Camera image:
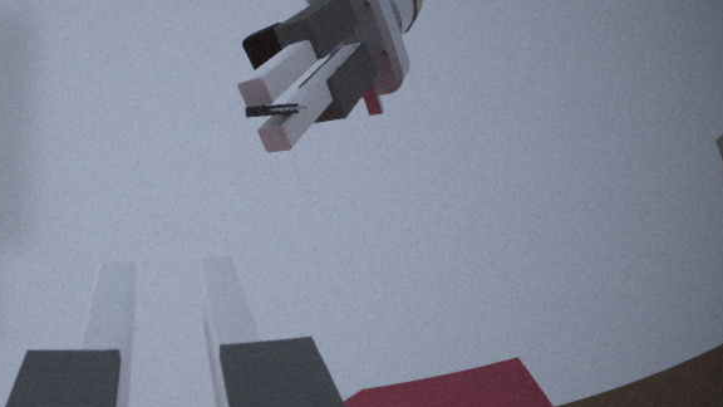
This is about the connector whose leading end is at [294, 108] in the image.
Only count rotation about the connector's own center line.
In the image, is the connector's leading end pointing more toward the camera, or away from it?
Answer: toward
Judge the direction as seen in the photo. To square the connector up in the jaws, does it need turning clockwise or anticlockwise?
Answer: anticlockwise
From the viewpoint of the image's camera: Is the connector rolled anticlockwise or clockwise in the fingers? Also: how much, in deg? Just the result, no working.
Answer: clockwise, 23°
